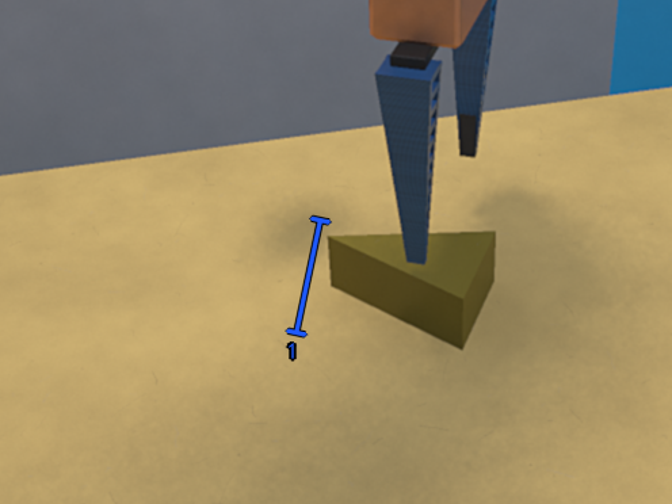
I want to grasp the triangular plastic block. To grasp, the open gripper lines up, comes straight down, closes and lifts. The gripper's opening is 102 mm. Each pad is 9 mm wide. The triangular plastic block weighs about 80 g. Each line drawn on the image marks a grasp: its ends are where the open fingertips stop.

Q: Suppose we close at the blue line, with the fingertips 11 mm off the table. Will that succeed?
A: No
